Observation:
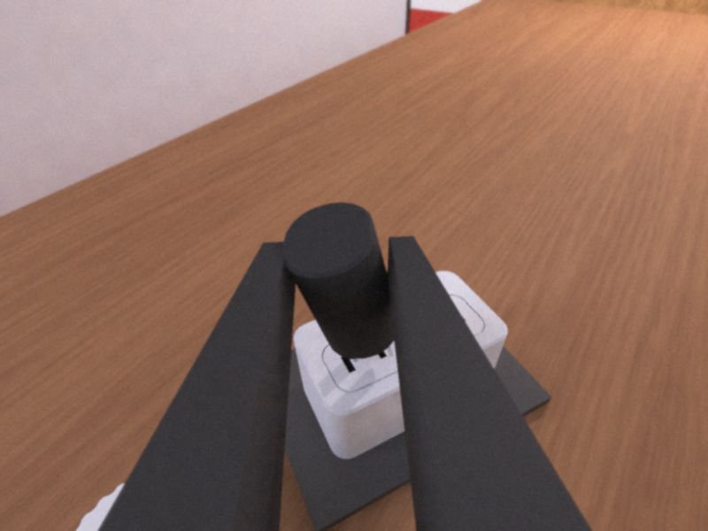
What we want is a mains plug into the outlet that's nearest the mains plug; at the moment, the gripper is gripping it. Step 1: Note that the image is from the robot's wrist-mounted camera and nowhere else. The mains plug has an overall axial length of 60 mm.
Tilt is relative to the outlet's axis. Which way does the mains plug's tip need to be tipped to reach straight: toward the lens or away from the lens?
Toward the lens, by 6°.
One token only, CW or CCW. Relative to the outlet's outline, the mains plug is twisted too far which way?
CW
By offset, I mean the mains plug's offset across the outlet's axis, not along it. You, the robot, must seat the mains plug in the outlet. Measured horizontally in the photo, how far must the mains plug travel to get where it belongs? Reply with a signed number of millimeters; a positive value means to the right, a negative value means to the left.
-3.4 mm
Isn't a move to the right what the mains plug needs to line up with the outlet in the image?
No
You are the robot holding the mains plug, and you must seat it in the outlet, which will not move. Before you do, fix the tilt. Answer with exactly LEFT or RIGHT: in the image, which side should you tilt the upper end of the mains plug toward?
RIGHT
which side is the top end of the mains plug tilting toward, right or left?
left
